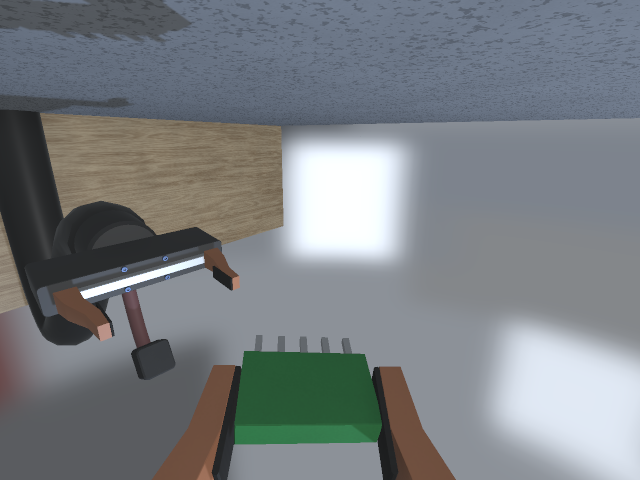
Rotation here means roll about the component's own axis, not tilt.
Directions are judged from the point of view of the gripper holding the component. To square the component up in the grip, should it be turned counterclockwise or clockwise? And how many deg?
6° counterclockwise
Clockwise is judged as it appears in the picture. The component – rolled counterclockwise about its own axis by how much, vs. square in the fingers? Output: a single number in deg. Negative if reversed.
-6
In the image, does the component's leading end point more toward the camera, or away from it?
away
